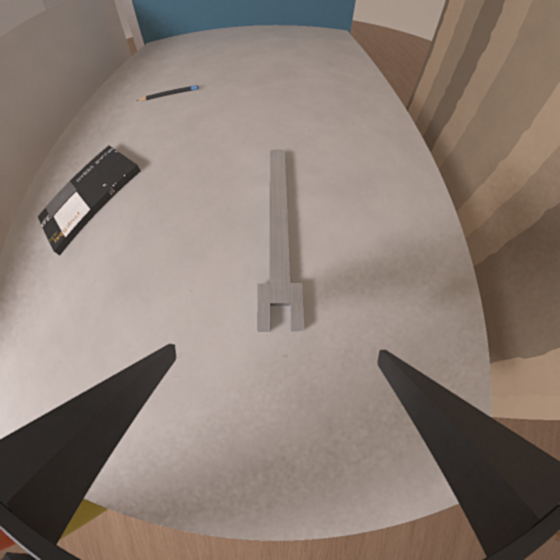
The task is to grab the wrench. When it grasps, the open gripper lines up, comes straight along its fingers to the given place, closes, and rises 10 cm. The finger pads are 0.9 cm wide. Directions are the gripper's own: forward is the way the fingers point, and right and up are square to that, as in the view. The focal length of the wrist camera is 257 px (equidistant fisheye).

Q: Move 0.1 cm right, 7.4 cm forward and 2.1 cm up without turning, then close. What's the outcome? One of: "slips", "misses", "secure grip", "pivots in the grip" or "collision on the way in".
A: misses

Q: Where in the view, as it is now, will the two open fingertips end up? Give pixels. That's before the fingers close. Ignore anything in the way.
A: [211, 286] and [349, 290]

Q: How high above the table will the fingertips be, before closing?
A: 1.5 cm

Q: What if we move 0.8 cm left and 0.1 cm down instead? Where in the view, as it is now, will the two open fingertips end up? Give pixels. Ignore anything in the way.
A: [162, 350] and [363, 358]
